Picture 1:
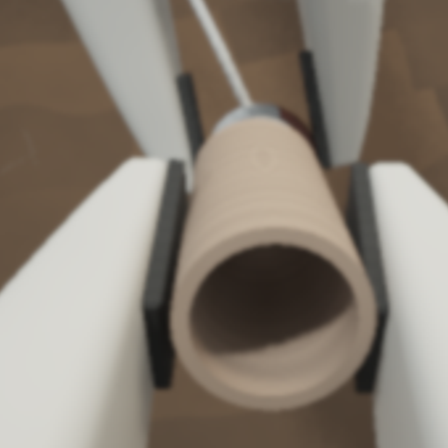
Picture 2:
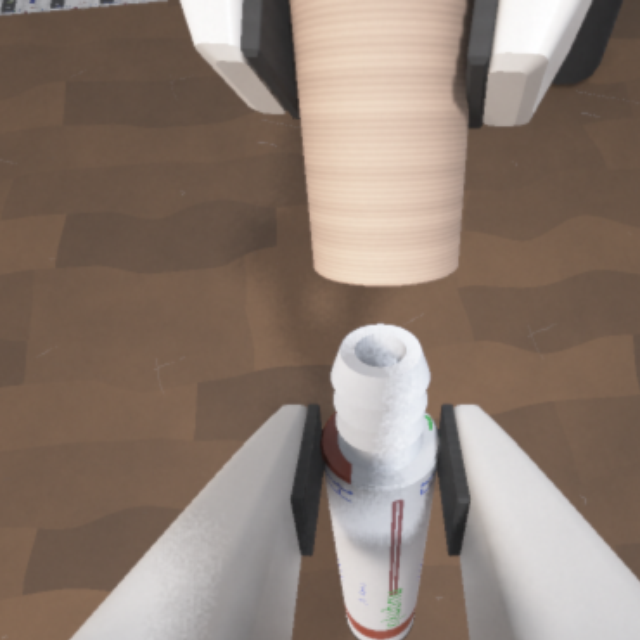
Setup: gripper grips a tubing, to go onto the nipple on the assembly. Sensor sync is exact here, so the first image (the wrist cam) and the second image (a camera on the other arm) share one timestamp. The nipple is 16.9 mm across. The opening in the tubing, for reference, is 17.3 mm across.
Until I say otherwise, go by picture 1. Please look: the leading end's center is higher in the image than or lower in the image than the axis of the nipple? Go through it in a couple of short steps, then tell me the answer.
Leading end at [256, 180], nipple at [259, 160]
Gap along the axis ≈ 13.4 mm
Pushed straight on, it lands at [258, 177]
Its miss has a component of 17.0 px down in the image
Scale that way ≈ 5.43 px/mm
Offset = 17.0 / 5.43 = 3.1 mm
So: Lower
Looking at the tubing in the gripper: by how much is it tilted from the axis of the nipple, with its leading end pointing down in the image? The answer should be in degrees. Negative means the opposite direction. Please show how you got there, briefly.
Leading end at [256, 180]
30 mm back along its center line: [265, 252]
If it were straight, that would be at [248, 188]
The difference has a component of 64.3 px down in the image
At about 8.04 px/mm, that's 64.3 / 8.04 = 8.0 mm
Its rear end leans asin(8.0 / 30) = 15° that way, so its leading end points up in the image
So: -15
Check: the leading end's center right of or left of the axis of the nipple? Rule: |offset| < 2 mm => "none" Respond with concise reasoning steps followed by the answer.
Leading end at [256, 180], nipple at [259, 160]
Gap along the axis ≈ 13.4 mm
Pushed straight on, it lands at [258, 177]
Its miss has a component of 1.3 px left
Scale that way ≈ 5.43 px/mm
Offset = 1.3 / 5.43 = 0.2 mm
So: none
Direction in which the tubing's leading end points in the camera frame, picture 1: [-0.05, -0.31, 0.95]
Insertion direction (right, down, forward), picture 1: [0.02, -0.04, 1.00]
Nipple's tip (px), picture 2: [380, 349]
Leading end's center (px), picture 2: [386, 265]
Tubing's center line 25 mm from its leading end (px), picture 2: [383, 48]
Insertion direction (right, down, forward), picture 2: [0.00, 0.66, 0.75]
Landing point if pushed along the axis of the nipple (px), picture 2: [385, 337]
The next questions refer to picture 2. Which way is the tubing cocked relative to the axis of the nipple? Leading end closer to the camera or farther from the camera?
Closer
